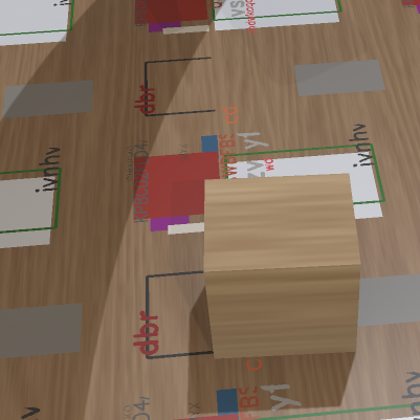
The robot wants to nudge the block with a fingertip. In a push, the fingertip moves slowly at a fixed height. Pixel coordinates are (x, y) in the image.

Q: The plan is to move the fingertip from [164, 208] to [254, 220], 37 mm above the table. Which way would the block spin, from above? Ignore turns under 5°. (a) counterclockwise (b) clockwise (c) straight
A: b
